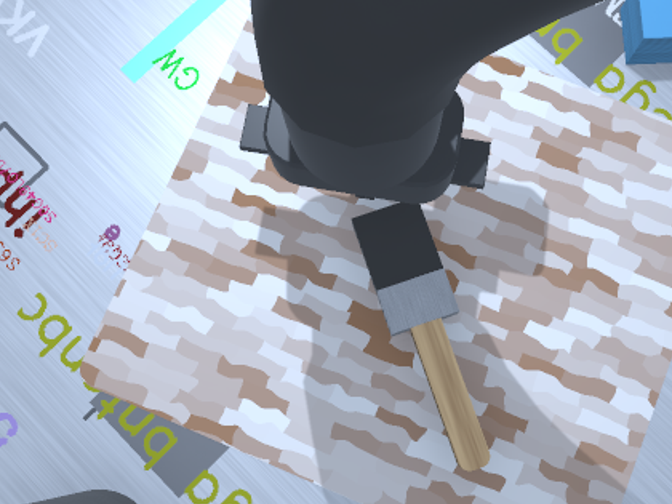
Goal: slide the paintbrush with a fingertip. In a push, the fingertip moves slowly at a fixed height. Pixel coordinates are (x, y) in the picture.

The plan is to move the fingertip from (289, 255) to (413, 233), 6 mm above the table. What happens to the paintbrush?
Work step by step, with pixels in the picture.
In the picture, it goes mostly right.
The center of mass is at (422, 315).
The push's line passes above the center of mass.
Pushing right, above the center of mass, turns it clockwise.
Answer: It slides, and turns clockwise by about 25° (seen from above).
